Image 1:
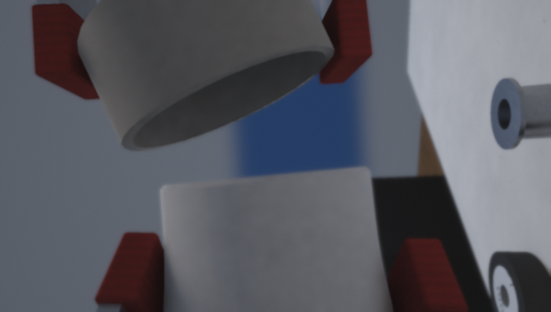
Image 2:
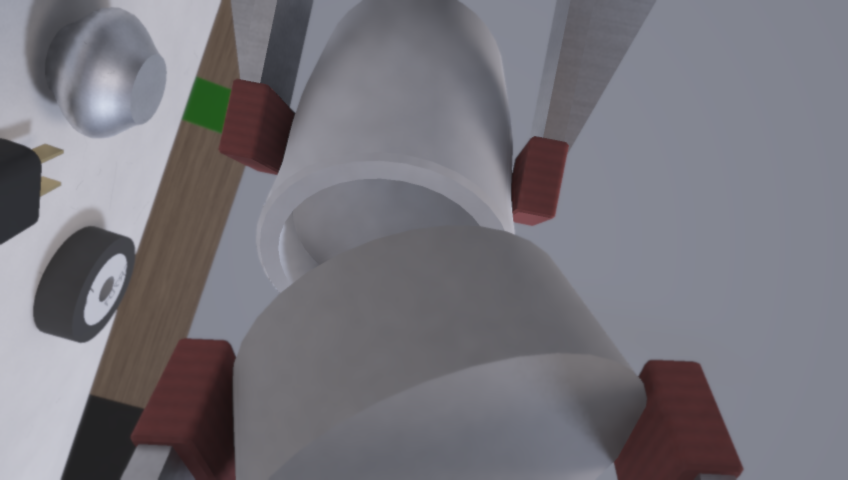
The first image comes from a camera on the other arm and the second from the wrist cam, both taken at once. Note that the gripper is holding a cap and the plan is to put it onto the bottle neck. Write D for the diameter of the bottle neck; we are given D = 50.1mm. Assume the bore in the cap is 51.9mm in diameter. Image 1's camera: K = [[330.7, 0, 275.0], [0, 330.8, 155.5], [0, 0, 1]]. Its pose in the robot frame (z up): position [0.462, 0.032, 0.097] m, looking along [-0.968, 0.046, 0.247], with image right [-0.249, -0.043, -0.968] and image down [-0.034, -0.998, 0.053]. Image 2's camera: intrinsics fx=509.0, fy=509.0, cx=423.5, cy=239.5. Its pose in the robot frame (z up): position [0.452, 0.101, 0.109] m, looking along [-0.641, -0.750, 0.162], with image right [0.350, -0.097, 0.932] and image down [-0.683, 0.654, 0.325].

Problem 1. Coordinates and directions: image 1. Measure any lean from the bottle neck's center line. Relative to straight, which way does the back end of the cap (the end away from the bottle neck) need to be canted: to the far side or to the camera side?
Far side
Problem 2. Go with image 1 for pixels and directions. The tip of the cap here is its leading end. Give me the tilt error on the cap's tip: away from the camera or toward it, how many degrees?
Away from the camera, 2°
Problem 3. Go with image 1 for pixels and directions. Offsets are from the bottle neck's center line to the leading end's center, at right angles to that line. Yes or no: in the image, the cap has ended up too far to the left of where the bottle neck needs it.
Yes
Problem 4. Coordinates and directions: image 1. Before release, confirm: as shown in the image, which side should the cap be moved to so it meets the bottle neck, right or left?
Right
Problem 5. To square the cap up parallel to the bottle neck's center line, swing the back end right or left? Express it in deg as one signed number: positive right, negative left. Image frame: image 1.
20
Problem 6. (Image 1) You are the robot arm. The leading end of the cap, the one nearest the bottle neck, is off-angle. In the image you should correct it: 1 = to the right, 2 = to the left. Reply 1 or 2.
2
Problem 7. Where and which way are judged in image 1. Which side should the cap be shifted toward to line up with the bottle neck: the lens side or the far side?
the lens side
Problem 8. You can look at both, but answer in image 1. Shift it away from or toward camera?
Toward
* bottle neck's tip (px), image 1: x=265, y=175
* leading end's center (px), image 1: x=233, y=104
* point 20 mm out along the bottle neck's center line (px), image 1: x=258, y=96
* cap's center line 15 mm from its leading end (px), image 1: x=208, y=51
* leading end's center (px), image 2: x=412, y=357
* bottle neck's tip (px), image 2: x=385, y=266
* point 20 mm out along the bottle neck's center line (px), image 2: x=372, y=353
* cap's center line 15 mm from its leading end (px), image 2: x=441, y=439
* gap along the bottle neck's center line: 19.0 mm
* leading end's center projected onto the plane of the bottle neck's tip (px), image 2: x=419, y=276
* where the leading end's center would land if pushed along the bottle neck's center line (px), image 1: x=240, y=178
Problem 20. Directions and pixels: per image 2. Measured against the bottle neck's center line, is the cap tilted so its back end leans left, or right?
right
